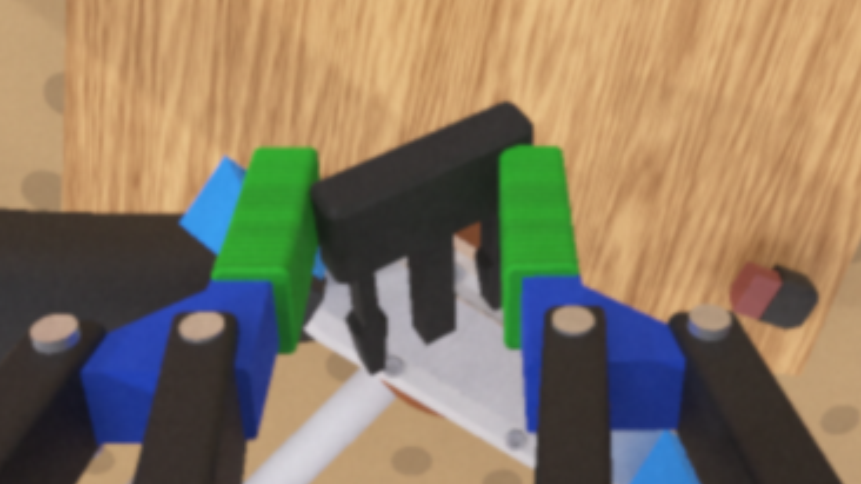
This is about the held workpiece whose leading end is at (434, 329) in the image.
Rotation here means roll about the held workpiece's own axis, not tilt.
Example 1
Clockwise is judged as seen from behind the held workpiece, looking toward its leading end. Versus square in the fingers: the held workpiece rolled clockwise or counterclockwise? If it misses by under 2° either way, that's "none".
Counterclockwise
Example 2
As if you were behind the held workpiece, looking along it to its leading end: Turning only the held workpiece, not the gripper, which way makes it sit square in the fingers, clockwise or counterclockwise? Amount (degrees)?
32° clockwise
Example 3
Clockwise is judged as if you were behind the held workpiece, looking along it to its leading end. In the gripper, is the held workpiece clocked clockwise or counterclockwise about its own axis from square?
Counterclockwise
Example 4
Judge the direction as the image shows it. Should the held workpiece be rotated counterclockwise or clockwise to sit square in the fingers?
Clockwise
